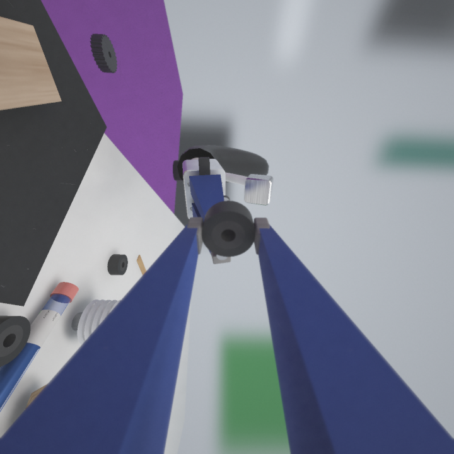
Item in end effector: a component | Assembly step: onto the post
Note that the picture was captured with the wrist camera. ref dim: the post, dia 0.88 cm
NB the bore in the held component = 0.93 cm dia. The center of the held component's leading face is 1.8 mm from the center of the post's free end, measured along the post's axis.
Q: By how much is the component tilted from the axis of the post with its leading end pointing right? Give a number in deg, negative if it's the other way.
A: 0
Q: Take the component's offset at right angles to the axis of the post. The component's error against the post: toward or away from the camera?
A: Toward
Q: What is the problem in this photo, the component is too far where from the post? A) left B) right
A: B
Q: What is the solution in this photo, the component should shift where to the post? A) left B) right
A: A
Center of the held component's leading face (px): [228, 222]
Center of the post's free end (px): [222, 255]
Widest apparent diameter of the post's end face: 11 px
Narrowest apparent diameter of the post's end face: 9 px
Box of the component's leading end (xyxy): [204, 200, 252, 242]
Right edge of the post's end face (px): [227, 255]
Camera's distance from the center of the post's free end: 15.9 cm
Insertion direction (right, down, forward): [0.01, -0.50, 0.86]
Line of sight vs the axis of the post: 38°
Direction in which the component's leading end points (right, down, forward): [0.01, -0.50, 0.86]
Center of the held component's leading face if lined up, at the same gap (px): [222, 257]
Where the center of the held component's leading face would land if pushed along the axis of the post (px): [228, 221]
